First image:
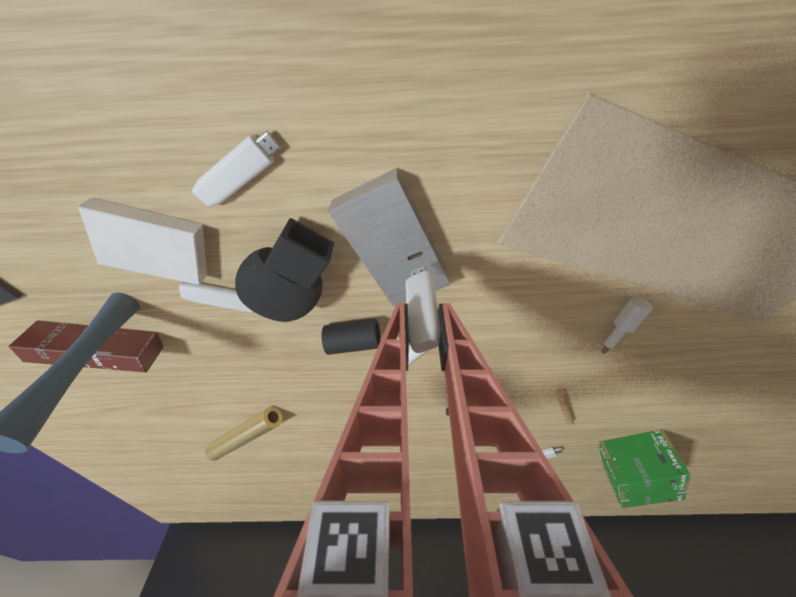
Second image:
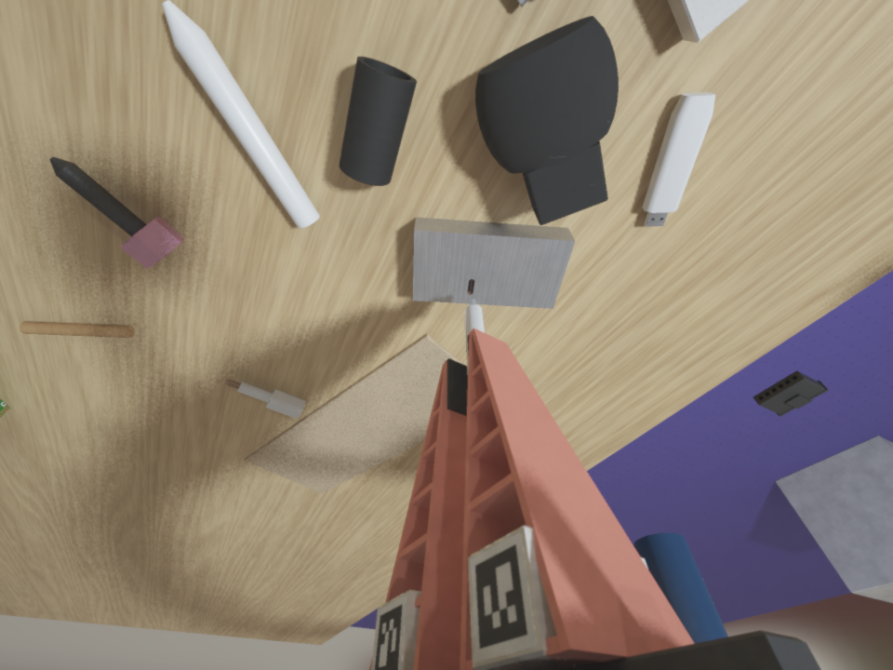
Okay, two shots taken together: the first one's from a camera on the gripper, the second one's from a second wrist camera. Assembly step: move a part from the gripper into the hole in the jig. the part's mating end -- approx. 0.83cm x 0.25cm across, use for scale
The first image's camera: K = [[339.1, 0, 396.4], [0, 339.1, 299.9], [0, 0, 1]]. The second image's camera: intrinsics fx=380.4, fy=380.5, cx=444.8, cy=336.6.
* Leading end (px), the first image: [418, 269]
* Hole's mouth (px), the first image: [415, 256]
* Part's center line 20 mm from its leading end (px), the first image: [421, 297]
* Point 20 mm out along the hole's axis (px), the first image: [416, 280]
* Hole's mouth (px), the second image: [471, 287]
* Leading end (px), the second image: [472, 306]
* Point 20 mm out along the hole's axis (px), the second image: [473, 314]
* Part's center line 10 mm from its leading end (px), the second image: [473, 321]
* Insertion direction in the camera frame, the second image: [0.00, -0.67, 0.74]
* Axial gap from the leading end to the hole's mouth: 12.4 mm
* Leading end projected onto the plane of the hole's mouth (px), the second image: [470, 289]
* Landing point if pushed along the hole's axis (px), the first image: [417, 255]

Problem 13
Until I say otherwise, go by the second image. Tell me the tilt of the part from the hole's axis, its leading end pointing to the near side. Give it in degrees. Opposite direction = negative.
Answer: 0

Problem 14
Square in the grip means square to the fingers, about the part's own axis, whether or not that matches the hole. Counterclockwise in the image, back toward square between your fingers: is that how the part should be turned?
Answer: No

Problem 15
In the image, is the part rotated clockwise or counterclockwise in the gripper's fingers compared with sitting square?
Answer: counterclockwise

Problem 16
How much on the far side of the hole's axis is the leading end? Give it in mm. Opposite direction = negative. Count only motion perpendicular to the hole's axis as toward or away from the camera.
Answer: +1.4

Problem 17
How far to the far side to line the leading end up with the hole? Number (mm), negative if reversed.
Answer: -1.4

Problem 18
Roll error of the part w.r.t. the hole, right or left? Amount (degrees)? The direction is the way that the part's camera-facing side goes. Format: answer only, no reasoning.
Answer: 3 degrees left
